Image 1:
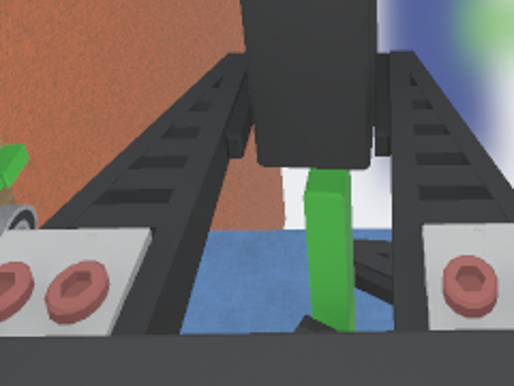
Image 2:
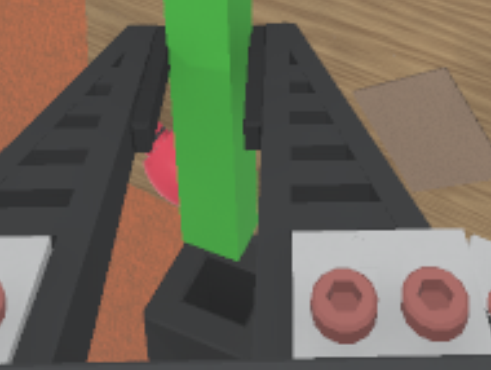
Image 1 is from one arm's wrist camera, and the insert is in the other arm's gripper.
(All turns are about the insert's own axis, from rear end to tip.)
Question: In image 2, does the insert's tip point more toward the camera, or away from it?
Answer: away

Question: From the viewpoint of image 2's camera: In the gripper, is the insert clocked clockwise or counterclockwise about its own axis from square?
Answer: clockwise
